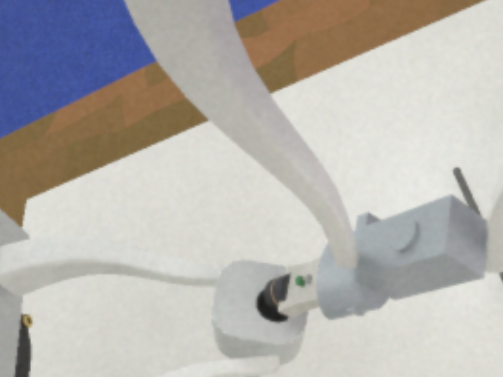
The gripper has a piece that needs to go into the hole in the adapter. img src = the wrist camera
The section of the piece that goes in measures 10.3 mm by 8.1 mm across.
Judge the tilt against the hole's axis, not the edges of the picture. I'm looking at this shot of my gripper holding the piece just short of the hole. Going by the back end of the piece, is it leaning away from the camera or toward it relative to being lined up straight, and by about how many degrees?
Toward the camera, 6.9°
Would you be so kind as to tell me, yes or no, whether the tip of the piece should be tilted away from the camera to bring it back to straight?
No
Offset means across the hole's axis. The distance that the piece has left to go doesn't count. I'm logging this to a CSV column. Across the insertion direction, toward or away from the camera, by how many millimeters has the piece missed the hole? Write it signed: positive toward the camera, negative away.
-2.0
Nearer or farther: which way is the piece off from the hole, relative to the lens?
Farther
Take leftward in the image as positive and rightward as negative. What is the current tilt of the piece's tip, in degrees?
31.8°
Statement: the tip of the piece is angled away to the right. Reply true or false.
false
